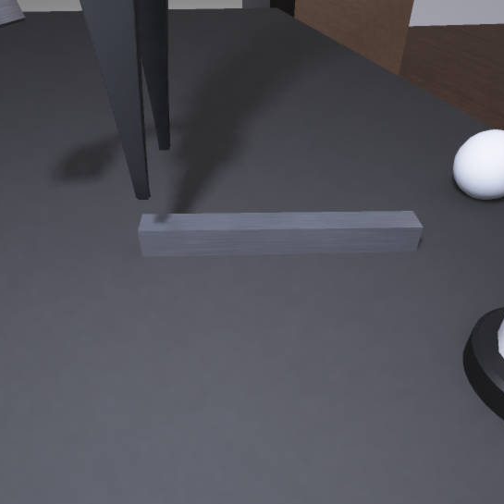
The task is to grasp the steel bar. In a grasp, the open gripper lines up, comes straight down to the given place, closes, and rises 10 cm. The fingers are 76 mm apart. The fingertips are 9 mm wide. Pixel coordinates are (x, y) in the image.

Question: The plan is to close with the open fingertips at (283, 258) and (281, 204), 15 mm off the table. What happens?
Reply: It's held firmly, and lifts cleanly.
